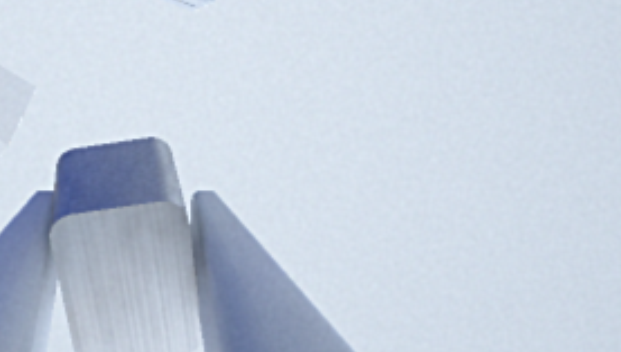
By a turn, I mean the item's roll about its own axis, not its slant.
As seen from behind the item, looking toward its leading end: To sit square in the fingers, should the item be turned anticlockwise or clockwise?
Clockwise

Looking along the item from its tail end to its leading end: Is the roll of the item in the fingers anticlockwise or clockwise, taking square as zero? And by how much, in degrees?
Anticlockwise, 7.9°

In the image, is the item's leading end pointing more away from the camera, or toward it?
Away
